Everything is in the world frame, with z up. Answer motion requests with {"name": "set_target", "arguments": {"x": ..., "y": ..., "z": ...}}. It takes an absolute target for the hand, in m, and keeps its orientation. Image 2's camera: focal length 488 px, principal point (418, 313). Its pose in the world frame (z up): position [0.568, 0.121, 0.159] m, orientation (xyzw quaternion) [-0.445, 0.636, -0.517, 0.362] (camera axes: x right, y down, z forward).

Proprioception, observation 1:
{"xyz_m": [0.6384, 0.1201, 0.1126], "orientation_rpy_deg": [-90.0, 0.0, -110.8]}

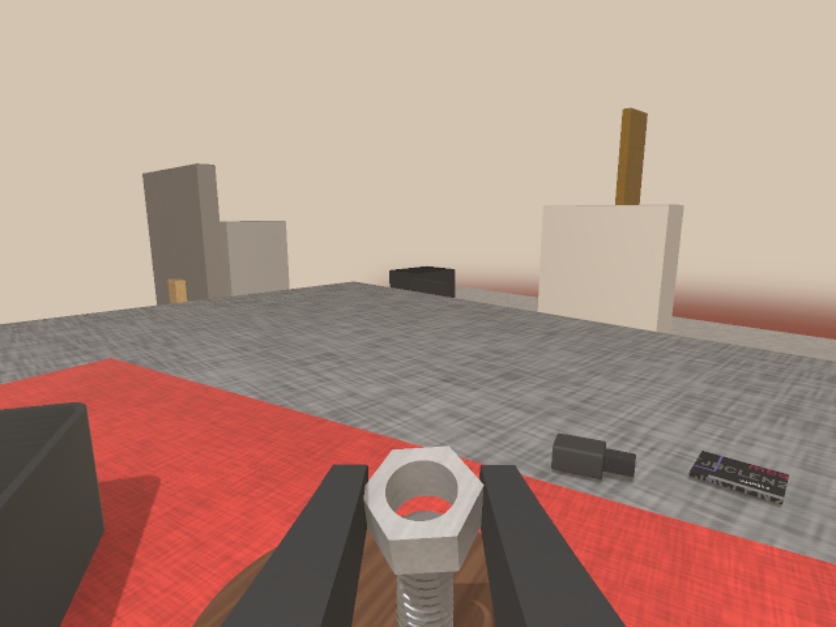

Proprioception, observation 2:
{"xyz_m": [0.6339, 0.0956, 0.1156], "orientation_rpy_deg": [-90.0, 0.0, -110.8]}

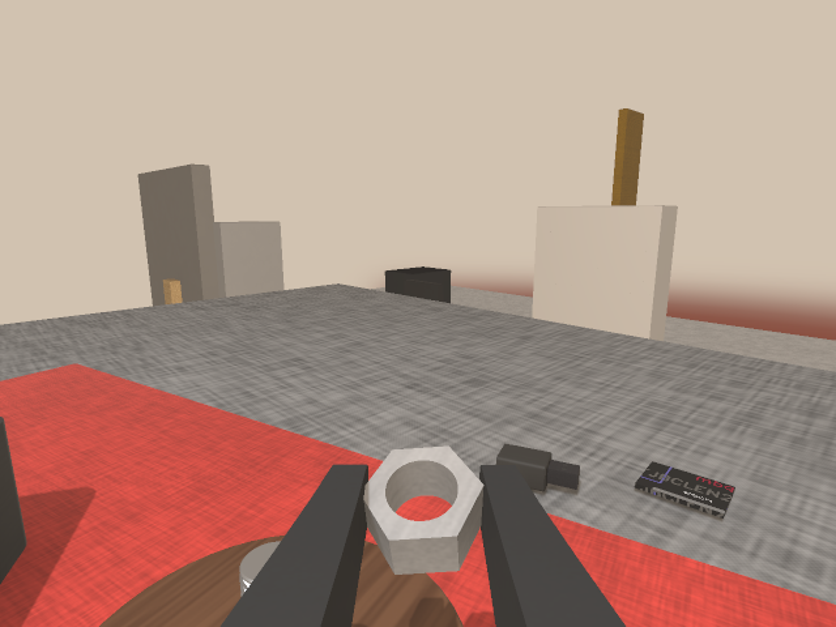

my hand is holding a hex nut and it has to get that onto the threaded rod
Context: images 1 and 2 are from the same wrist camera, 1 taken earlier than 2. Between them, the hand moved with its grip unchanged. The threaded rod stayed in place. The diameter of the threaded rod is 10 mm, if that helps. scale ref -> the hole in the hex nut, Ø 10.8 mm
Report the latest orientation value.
[-90.0, 0.0, -110.8]
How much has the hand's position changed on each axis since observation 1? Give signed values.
[-0.0045, -0.0245, 0.0030]
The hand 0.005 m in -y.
{"name": "set_target", "arguments": {"x": 0.6339, "y": 0.0906, "z": 0.1156}}
